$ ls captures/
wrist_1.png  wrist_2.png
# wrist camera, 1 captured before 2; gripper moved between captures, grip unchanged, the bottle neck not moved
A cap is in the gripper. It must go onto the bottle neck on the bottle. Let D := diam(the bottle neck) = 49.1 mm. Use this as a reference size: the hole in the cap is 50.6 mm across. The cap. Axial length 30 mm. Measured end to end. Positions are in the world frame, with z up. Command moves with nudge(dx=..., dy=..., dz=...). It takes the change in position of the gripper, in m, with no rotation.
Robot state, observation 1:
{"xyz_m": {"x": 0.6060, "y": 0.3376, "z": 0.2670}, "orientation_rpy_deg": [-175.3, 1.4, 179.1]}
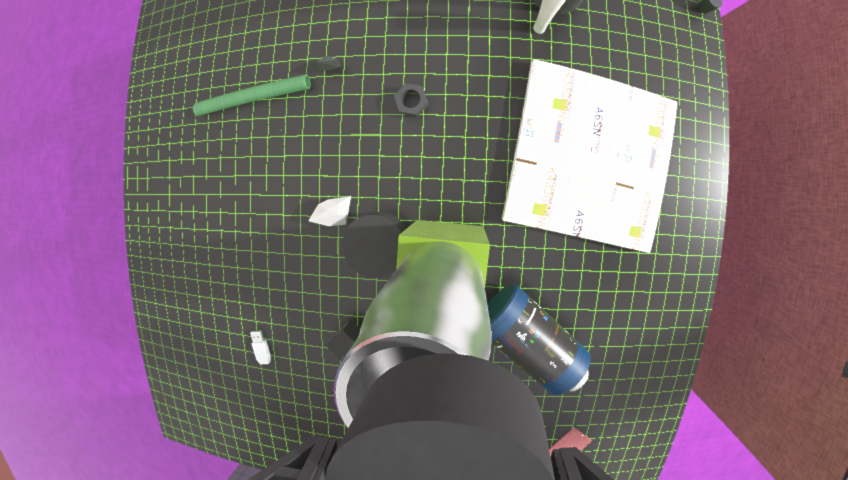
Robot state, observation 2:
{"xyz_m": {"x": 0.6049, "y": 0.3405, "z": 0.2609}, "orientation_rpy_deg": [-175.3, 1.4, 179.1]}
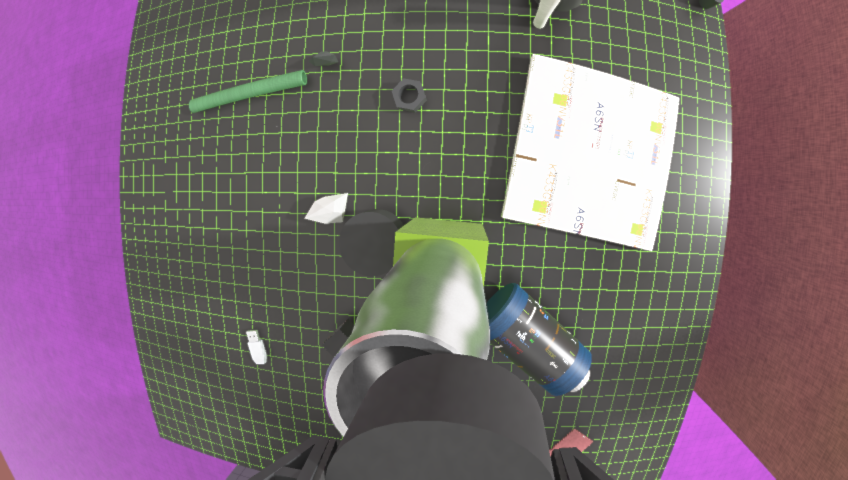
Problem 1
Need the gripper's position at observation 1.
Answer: {"x": 0.6060, "y": 0.3376, "z": 0.2670}
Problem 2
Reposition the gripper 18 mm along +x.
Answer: nudge(dx=0.0180, dy=0.0000, dz=0.0000)
